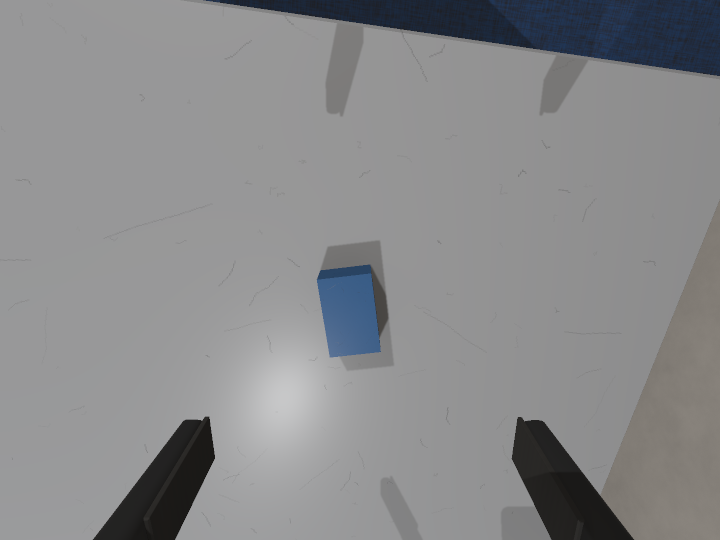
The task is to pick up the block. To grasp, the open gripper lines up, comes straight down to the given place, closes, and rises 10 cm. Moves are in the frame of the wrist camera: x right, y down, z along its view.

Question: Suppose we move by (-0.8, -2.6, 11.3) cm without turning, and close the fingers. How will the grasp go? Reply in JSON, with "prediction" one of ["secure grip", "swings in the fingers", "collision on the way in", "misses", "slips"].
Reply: {"prediction": "secure grip"}

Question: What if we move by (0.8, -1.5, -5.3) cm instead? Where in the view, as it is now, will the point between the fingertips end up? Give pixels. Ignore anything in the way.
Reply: (416, 493)

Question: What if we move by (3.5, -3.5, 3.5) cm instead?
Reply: (450, 308)

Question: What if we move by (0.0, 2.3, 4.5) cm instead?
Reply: (362, 445)

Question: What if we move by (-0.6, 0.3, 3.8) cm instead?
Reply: (347, 403)
